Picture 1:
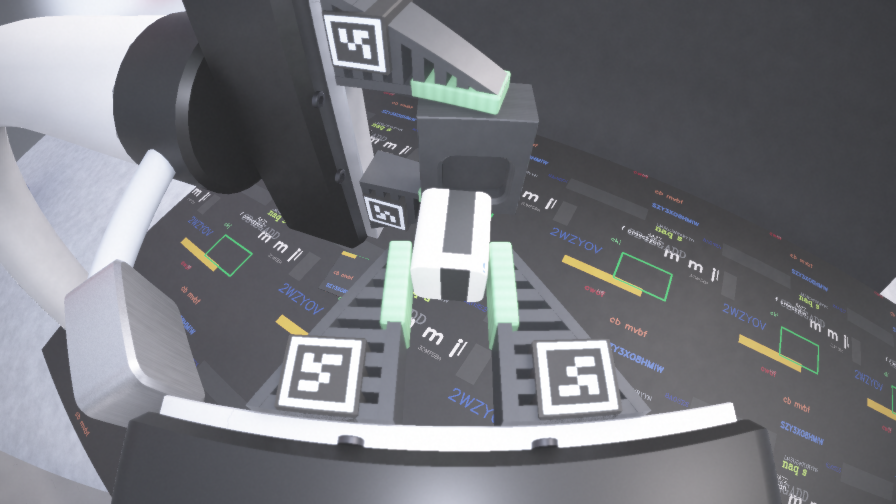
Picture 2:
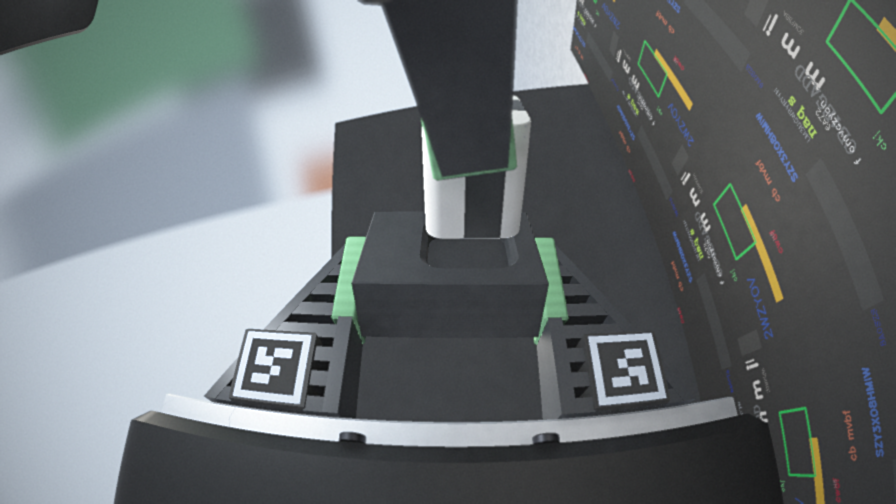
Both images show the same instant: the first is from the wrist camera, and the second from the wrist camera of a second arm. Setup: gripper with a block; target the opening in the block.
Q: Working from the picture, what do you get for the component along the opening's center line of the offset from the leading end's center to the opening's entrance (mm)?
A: 10.4

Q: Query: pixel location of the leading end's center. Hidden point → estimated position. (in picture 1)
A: (456, 210)

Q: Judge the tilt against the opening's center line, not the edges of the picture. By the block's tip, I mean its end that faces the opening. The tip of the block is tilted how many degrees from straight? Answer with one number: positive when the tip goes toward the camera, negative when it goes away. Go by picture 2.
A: -4.6°

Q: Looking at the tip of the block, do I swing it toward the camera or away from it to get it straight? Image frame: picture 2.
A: Toward

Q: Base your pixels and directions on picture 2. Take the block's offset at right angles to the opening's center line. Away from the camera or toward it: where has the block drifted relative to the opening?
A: Toward it

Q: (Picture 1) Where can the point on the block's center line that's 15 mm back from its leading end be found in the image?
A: (451, 257)

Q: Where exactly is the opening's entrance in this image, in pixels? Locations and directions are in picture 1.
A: (475, 181)

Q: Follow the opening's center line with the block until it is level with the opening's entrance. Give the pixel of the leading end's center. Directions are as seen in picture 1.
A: (456, 181)

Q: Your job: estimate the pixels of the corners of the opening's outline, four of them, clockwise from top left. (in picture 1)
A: (442, 158), (512, 160), (503, 202), (441, 200)

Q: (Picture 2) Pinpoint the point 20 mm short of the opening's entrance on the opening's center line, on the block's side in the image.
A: (470, 160)

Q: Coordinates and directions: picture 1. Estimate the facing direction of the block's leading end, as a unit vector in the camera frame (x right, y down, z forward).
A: [0.09, -0.86, 0.50]

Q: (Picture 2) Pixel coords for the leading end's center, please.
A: (471, 212)

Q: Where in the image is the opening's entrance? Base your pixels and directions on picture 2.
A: (468, 240)

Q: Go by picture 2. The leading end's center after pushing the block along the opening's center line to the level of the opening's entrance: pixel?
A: (470, 253)

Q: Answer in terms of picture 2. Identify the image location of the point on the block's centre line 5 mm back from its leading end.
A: (472, 192)
